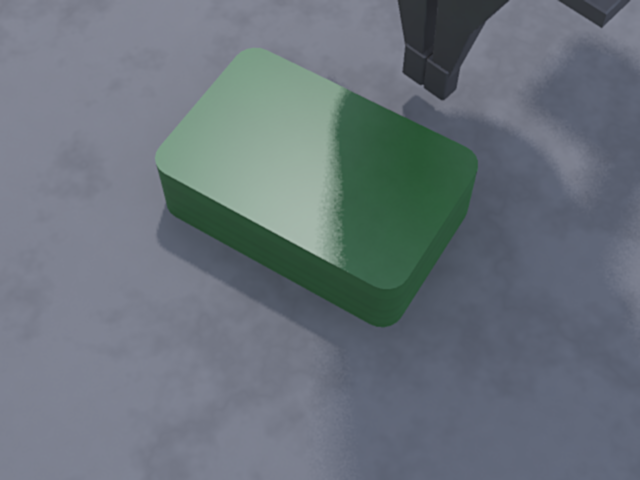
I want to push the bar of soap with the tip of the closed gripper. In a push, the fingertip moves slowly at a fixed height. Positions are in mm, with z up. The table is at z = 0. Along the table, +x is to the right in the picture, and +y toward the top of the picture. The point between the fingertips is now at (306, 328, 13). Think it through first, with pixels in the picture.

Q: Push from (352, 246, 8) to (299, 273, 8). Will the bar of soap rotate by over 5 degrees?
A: Center of mass: (316, 182)
Path: (594, 306) to (412, 230)
The line of the push goes through the center of mass.
That leaves almost no lever to turn it.
Answer: No.
